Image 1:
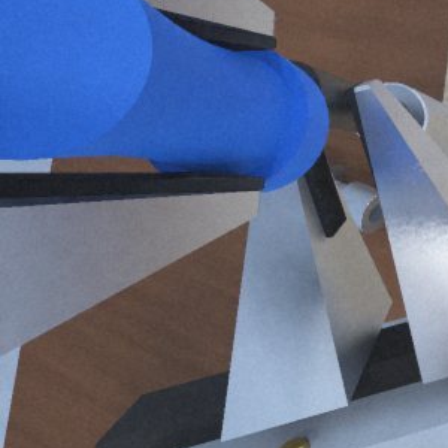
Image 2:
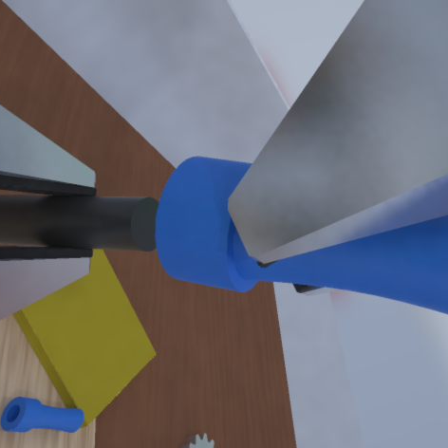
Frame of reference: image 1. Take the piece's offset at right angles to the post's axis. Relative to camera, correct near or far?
Far
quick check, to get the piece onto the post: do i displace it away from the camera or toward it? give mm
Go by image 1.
away from the camera, 2 mm
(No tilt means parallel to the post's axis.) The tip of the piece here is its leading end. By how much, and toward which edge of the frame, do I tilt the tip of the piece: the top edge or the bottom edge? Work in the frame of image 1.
4° toward the top edge
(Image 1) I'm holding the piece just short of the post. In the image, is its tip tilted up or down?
Down
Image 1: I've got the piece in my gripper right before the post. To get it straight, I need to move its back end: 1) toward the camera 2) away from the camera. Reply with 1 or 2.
2
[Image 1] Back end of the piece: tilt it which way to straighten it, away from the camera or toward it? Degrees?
Away from the camera, 6°
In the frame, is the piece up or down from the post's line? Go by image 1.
It's down from the line in the frame.
